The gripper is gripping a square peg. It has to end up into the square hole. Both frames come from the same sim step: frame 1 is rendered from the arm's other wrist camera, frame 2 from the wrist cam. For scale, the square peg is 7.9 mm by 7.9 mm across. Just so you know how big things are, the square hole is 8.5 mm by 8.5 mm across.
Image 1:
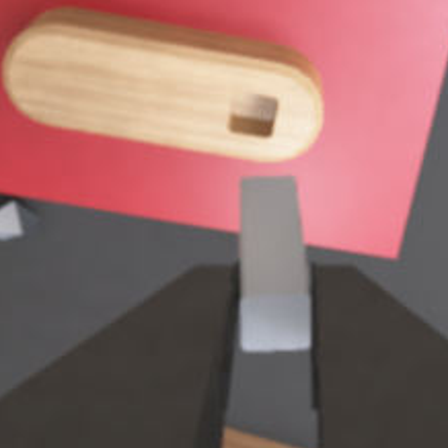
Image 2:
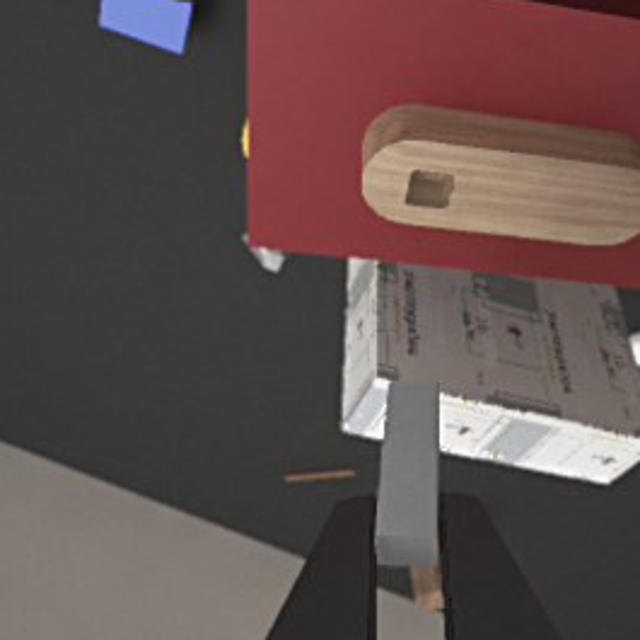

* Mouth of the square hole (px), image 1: x=253, y=115
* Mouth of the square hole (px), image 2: x=430, y=190
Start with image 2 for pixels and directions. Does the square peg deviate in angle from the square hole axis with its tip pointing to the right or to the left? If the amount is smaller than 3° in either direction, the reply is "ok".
Right
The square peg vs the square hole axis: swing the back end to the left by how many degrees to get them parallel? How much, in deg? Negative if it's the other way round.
-4
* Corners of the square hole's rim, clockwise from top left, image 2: x=412, y=169, x=456, y=175, x=447, y=209, x=404, y=204
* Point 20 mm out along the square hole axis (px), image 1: x=246, y=162
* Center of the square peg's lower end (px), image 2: x=414, y=398
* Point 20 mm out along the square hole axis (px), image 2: x=435, y=265
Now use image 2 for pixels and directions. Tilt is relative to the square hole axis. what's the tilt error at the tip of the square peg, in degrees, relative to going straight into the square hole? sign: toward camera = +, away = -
-6°
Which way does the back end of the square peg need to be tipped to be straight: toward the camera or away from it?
The back end needs to be tipped away from the camera.
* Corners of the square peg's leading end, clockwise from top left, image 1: x=238, y=176, x=296, y=174, x=296, y=223, x=240, y=225
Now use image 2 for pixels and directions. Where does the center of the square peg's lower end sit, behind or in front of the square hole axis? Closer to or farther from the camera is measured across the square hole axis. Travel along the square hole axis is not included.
Behind
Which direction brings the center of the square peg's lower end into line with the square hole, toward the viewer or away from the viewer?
Toward
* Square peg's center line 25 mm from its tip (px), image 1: x=276, y=323
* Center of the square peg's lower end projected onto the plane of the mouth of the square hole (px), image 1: x=276, y=88
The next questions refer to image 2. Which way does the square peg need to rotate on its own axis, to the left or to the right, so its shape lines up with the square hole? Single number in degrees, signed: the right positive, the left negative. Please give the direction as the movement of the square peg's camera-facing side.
11
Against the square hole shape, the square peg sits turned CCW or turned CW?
CCW
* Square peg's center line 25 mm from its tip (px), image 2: x=406, y=551
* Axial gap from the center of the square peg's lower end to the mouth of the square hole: 43 mm
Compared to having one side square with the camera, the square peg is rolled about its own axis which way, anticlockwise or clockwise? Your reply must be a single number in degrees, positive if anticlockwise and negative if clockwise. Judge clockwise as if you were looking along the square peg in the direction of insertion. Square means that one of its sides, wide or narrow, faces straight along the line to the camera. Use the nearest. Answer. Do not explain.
2
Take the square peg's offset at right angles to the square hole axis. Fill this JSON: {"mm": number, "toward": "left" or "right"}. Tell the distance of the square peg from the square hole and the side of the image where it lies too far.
{"mm": 5, "toward": "left"}
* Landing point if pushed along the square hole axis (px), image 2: x=407, y=212
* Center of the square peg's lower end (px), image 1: x=268, y=200
